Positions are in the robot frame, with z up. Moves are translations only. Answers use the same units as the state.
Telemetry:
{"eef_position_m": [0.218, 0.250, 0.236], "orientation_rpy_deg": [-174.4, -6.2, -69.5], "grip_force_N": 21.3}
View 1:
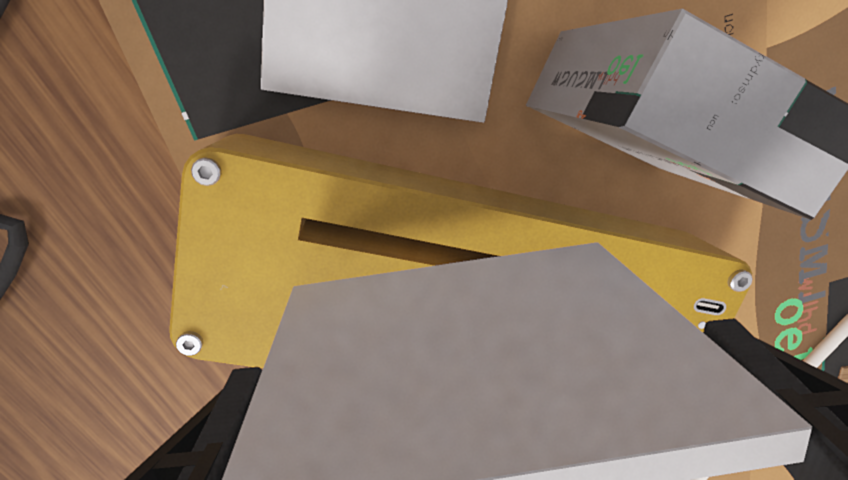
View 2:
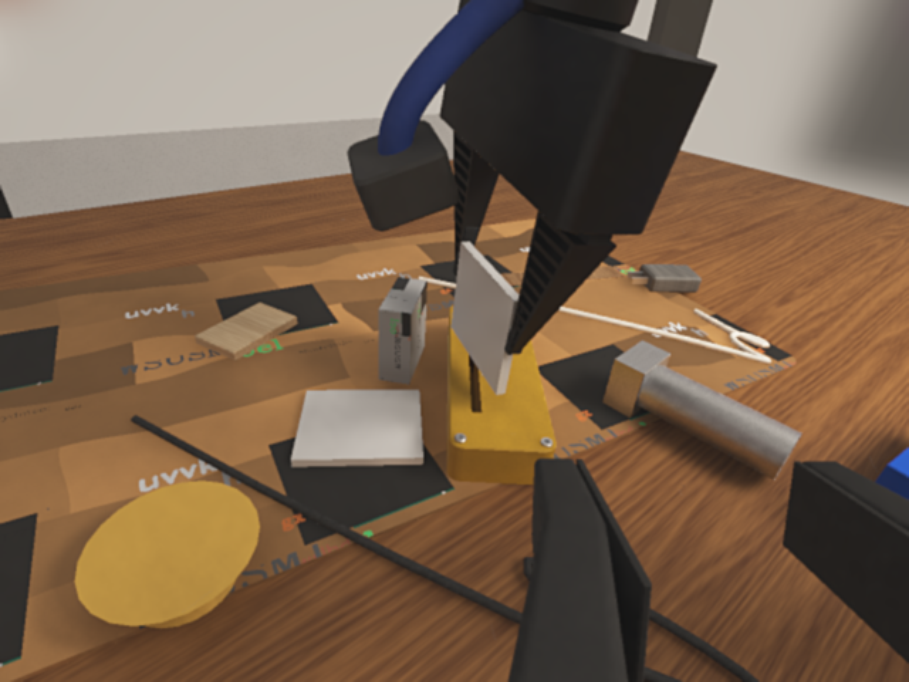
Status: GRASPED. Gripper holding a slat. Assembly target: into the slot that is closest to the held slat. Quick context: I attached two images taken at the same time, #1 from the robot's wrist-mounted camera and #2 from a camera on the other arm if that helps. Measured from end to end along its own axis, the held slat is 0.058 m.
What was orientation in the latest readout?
[-174.4, -6.2, -69.5]

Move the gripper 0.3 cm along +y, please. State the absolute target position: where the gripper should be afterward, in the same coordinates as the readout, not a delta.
[0.218, 0.253, 0.236]
